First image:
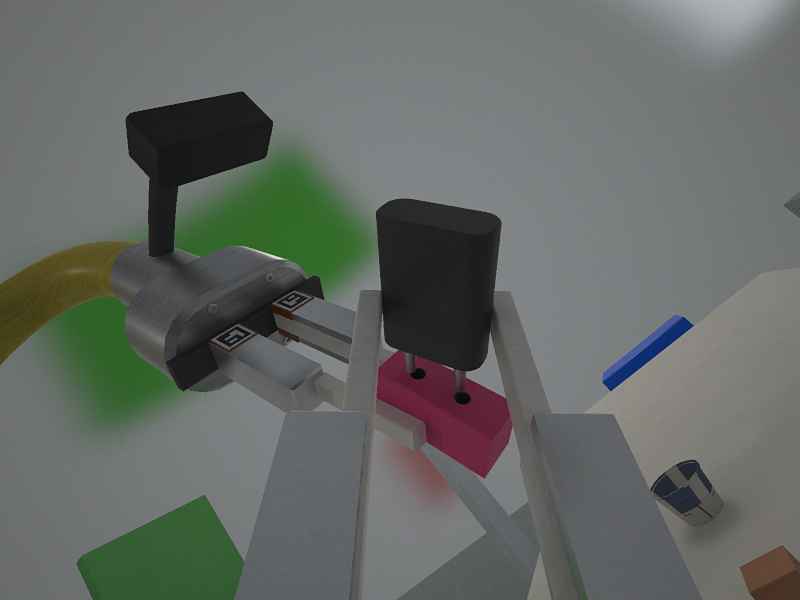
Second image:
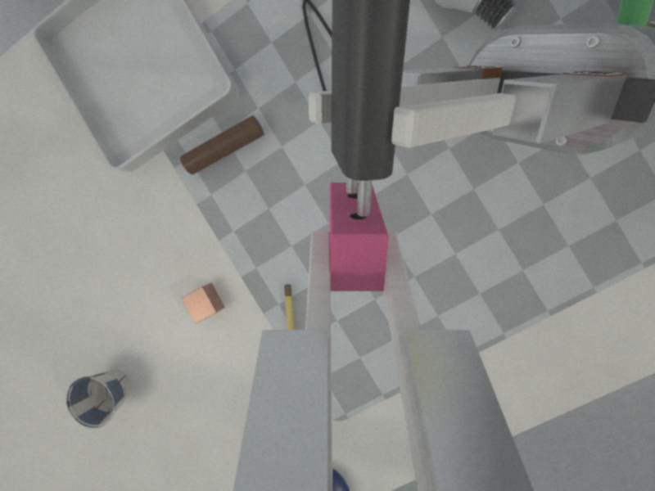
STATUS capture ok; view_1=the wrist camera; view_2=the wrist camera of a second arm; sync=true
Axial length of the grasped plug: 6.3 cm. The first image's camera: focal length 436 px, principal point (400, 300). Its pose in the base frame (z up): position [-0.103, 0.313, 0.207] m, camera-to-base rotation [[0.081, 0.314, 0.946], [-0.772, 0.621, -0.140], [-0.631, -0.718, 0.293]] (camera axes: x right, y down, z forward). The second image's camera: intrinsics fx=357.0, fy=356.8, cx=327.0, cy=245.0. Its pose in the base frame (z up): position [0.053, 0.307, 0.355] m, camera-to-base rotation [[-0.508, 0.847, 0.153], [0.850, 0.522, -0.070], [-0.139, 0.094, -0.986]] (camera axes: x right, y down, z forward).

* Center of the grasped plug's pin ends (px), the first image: (434, 378)
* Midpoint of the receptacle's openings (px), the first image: (439, 385)
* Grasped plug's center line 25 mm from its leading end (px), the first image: (435, 323)
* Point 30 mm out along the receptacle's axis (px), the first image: (444, 320)
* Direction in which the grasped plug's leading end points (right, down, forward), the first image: [0.03, 0.82, 0.57]
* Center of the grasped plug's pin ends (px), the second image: (357, 202)
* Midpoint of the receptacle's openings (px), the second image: (356, 205)
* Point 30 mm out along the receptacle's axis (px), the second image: (359, 121)
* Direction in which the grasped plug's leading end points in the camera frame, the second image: [0.00, 0.85, 0.53]
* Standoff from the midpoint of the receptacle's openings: 2.1 mm
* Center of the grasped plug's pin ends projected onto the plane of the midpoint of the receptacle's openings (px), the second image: (356, 208)
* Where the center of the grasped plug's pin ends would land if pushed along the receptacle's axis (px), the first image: (433, 382)
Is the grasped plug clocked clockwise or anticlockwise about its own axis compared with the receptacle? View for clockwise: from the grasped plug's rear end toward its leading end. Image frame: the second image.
Anticlockwise
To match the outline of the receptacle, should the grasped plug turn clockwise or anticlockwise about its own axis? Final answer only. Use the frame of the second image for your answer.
Clockwise
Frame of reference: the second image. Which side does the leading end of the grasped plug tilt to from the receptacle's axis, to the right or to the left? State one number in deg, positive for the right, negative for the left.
-0.3
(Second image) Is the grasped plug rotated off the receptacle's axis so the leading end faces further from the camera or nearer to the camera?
Further
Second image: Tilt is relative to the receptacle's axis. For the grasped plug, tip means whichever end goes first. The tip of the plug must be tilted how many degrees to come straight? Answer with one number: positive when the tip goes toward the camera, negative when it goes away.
+2.5°
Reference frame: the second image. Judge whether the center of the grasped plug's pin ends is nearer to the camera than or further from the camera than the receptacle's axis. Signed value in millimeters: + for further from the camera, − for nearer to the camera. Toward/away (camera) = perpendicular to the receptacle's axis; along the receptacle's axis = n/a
-2.4
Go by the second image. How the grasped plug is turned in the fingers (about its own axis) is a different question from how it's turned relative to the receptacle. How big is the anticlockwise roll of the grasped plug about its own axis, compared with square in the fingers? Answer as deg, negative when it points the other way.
-28.3
